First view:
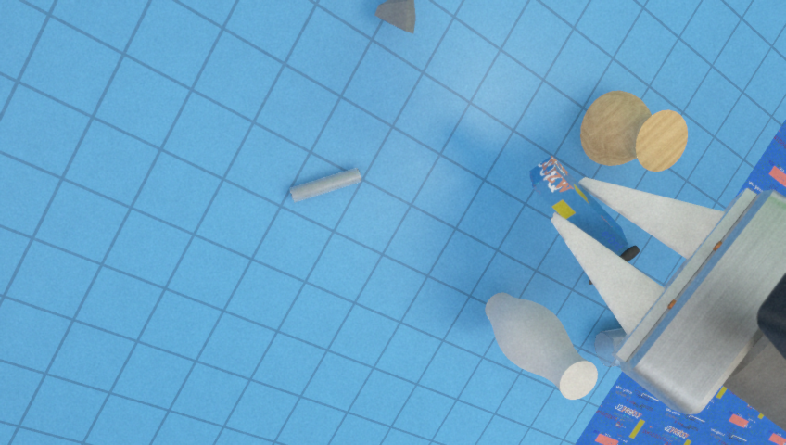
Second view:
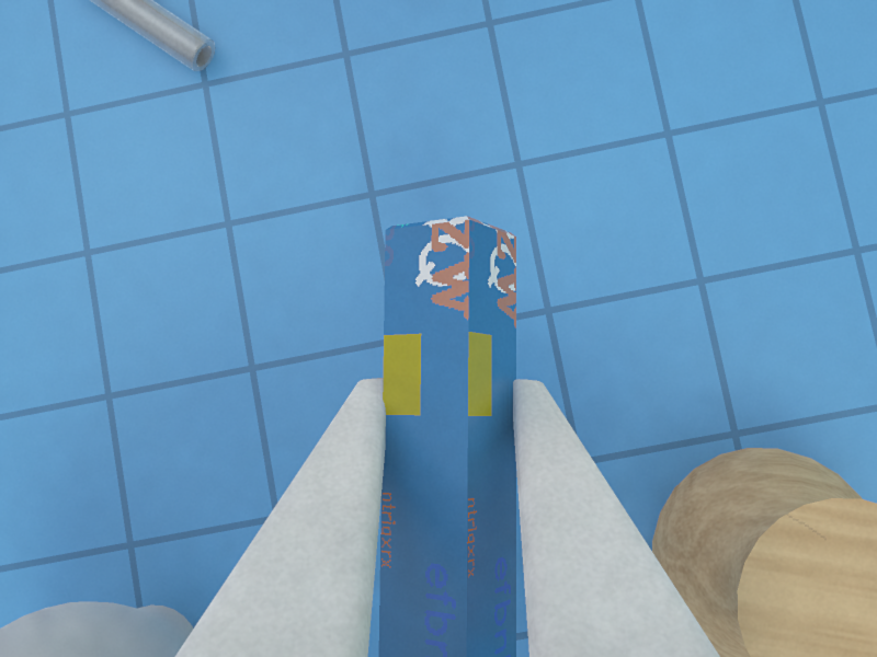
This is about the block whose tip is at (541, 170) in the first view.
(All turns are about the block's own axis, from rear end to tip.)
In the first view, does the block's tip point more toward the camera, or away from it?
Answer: Toward
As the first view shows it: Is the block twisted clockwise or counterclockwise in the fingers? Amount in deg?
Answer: Clockwise, 32 degrees
